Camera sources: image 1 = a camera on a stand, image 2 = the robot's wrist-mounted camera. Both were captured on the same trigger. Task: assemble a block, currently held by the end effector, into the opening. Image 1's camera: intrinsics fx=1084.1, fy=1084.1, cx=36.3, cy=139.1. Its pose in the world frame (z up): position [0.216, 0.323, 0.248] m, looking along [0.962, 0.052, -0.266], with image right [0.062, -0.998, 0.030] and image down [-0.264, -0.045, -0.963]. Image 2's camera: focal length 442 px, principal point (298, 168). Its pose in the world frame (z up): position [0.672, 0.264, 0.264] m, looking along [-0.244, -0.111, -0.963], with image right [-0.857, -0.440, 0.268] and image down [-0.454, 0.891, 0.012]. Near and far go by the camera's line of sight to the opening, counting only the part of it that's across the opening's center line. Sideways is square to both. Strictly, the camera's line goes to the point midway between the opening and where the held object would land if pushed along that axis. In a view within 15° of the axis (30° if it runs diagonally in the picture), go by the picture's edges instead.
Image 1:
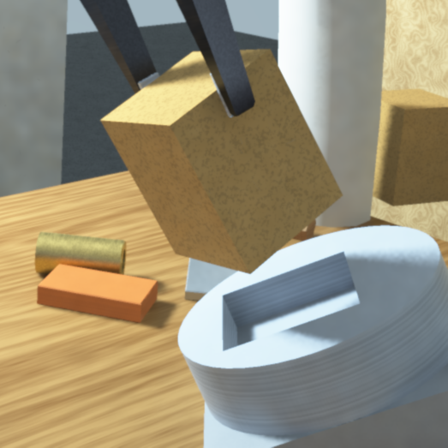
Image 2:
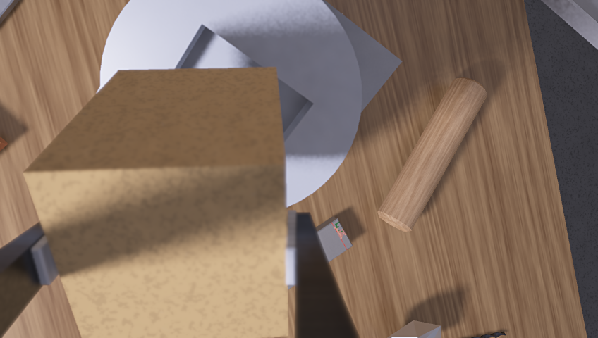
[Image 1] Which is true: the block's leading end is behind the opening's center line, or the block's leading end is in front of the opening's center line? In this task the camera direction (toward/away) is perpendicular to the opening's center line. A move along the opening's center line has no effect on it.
Behind
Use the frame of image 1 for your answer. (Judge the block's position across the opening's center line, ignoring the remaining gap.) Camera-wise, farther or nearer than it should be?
Farther
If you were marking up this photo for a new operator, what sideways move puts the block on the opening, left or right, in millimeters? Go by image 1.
Left, 1.2 mm
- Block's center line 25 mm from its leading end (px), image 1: (231, 178)
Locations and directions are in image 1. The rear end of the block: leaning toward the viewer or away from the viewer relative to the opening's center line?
Toward
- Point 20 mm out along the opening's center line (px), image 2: (216, 131)
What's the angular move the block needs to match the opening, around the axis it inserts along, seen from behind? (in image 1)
36 degrees clockwise
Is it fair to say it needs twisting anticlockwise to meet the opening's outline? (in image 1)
No
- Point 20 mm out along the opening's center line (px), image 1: (268, 259)
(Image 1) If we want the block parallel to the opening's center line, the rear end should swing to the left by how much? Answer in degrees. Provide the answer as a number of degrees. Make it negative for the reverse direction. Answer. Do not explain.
-4
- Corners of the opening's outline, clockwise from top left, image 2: (201, 23), (313, 103), (242, 197), (136, 131)
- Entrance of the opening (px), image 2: (223, 117)
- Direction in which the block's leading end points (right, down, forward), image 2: [-0.07, -0.50, 0.86]
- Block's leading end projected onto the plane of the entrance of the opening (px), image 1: (287, 296)
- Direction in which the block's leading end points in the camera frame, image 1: [0.48, 0.83, 0.28]
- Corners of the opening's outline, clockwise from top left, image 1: (222, 295), (343, 251), (359, 303), (222, 351)
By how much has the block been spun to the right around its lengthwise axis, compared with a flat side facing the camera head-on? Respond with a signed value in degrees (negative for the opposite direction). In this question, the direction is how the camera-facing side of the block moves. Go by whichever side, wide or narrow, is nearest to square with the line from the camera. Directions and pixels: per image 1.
28
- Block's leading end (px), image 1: (256, 225)
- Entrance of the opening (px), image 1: (285, 299)
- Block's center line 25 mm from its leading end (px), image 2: (198, 170)
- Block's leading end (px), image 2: (206, 138)
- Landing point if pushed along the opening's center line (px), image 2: (221, 113)
